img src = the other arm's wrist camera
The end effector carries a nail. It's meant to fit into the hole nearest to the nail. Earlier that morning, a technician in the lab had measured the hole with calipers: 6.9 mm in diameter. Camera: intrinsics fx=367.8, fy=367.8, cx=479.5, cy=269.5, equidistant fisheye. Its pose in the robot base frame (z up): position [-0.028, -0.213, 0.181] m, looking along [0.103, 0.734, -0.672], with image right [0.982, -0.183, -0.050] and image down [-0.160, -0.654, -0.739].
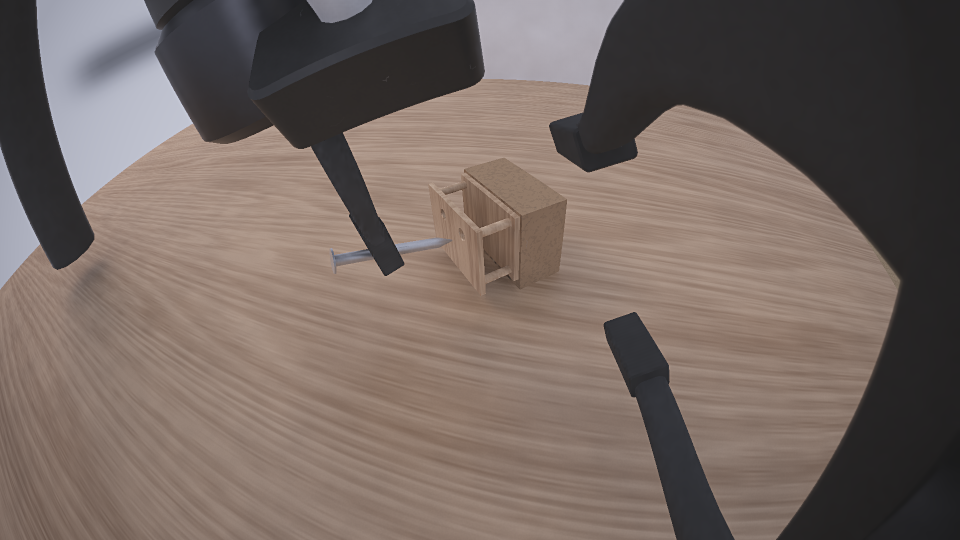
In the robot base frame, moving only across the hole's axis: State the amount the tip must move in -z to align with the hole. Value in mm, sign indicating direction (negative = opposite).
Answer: -1.4

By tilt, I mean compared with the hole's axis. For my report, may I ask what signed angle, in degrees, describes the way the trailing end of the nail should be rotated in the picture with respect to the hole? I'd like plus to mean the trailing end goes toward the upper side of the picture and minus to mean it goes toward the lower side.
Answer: -10°

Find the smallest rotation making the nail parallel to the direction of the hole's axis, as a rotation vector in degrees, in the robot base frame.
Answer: [4, -13, 0]

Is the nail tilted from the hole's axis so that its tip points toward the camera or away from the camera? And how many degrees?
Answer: away, 8°

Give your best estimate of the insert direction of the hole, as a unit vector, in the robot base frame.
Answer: [0.95, 0.33, 0.00]
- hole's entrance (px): (461, 234)
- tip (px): (452, 240)
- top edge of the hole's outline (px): (459, 228)
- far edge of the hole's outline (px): (459, 235)
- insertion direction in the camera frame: [0.87, -0.36, 0.34]
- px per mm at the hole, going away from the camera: 0.6
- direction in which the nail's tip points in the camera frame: [0.86, -0.18, 0.48]
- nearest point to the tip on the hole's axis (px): (451, 238)
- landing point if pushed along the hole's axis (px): (461, 236)
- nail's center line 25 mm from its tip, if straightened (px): (410, 256)
